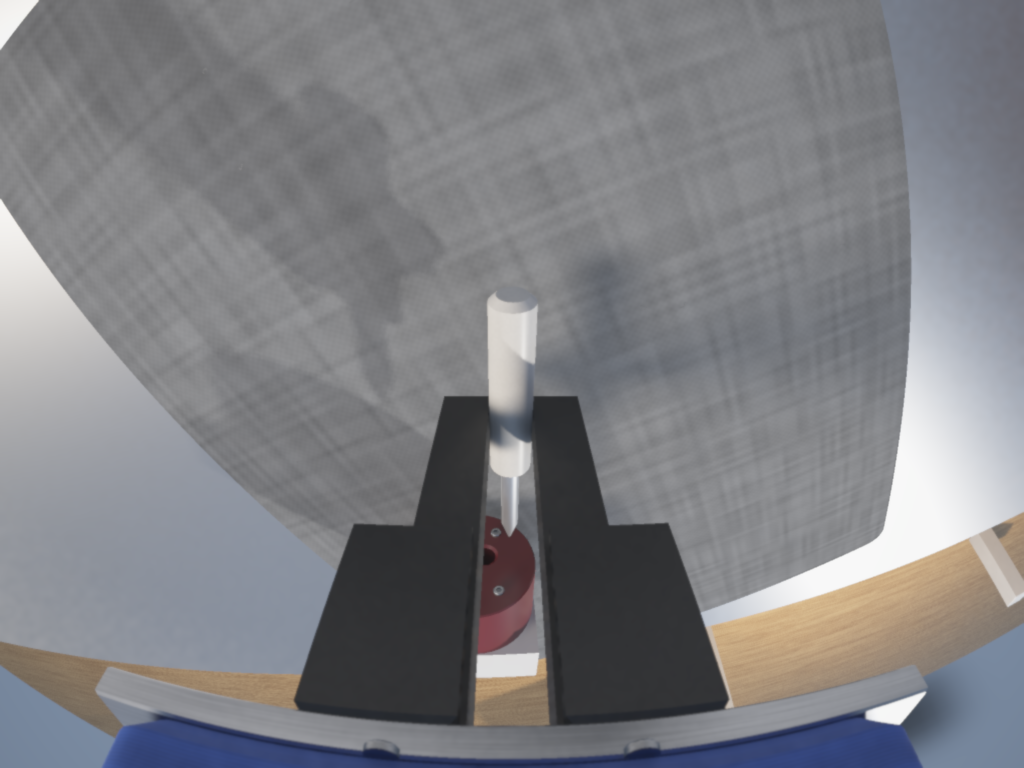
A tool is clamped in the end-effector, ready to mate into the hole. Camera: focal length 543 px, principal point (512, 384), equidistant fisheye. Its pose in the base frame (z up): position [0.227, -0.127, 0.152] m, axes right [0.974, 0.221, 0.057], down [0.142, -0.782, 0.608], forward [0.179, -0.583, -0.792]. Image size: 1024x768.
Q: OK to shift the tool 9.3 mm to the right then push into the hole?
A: Not yet. That move goes the wrong way. Shift the tool 9.3 mm to the left. Then slide it straight in.
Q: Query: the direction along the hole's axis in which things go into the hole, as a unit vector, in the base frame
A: [0.21, -0.98, 0.00]
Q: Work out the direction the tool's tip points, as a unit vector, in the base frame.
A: [0.21, -0.98, 0.00]
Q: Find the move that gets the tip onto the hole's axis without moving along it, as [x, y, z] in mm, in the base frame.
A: [-9.1, -2.0, -0.3]
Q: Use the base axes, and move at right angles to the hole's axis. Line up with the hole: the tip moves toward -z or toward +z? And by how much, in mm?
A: -z, 0.3 mm
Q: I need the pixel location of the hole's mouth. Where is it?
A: (485, 555)
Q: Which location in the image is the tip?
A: (509, 535)
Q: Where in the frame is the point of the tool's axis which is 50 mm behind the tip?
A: (510, 438)
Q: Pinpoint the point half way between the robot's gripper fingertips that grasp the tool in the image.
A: (510, 416)
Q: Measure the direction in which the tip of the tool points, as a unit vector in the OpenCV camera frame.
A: [-0.01, 0.79, 0.61]
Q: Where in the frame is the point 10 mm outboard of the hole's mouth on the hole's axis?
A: (484, 540)
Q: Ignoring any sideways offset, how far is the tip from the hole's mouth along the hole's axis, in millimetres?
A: 12.8 mm
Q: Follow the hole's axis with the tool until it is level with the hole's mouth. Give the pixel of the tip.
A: (509, 554)
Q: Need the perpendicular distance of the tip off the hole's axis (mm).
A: 9.3 mm
